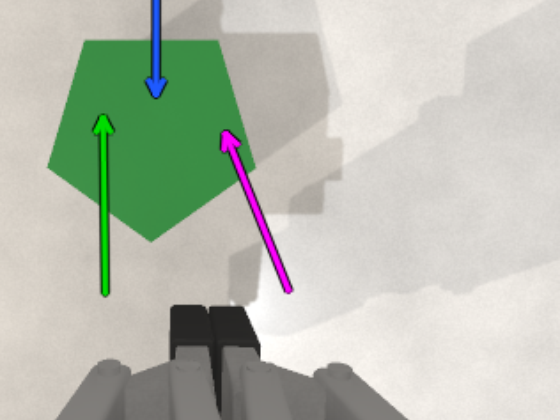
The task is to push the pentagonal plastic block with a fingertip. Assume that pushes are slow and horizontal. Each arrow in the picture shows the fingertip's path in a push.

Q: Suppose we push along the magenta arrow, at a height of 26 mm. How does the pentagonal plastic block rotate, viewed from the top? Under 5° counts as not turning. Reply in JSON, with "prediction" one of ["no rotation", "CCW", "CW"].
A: {"prediction": "CCW"}

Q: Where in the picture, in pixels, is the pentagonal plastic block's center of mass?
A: (153, 135)

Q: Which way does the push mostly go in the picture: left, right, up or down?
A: up
